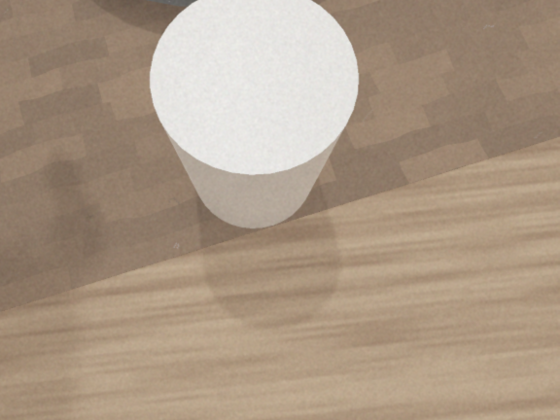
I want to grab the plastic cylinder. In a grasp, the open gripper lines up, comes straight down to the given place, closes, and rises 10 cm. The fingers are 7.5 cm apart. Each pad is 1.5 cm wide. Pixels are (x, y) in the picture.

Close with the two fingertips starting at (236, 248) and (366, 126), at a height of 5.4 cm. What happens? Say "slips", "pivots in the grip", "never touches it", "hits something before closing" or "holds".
slips
